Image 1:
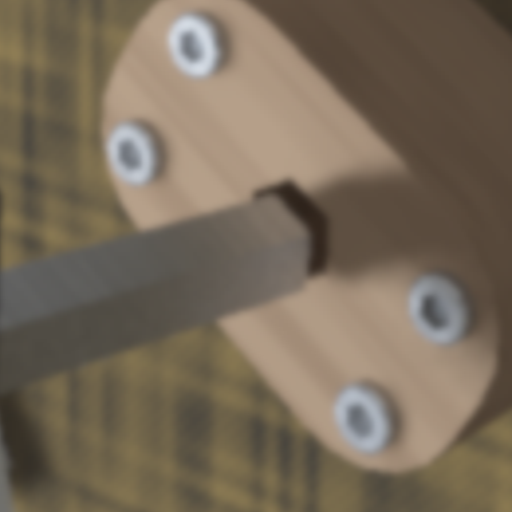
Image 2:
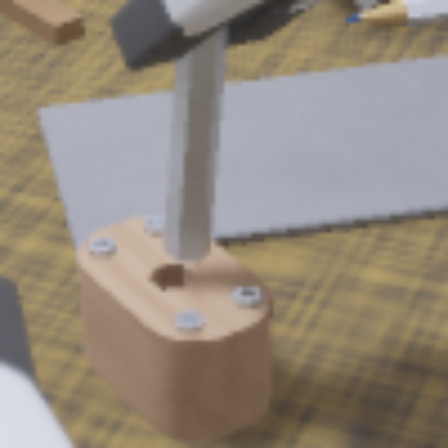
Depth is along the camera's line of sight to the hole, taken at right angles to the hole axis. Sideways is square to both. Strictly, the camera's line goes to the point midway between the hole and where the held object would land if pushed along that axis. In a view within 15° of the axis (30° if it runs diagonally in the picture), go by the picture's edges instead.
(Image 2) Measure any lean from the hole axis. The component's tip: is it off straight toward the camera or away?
Toward, by 5°.
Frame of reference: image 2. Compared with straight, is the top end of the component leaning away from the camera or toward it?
Away
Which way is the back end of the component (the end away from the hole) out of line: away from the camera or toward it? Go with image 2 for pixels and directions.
Away from the camera
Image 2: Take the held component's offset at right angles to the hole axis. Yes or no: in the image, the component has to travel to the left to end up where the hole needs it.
Yes
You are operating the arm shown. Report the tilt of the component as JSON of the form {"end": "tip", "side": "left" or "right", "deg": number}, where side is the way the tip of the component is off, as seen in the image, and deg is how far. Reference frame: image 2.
{"end": "tip", "side": "left", "deg": 4}
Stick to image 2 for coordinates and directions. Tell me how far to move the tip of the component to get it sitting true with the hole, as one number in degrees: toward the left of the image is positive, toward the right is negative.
-4°
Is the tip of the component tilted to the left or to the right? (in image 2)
The tip is tilted to the left.
